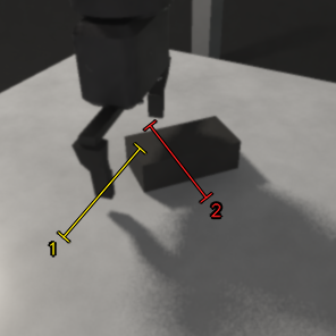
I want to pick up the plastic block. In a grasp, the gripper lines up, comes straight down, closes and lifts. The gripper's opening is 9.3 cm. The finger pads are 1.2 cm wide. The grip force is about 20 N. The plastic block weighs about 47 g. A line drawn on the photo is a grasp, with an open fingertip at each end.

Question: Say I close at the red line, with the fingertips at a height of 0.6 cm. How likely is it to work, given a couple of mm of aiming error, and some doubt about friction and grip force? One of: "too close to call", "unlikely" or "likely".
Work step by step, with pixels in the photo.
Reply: Open fingertips: (149, 125) and (206, 197)
Way in: clear.
The fingers overlap it by 1.5 cm from their tips.
Width at the pads: 3.5 cm
Once gripped, the pads press on it head-on.
Weight: about 47 g
Center of mass: (181, 152), 0.4 cm horizontally from the middle of where it's gripped
The pads can hold that.
Answer: likely
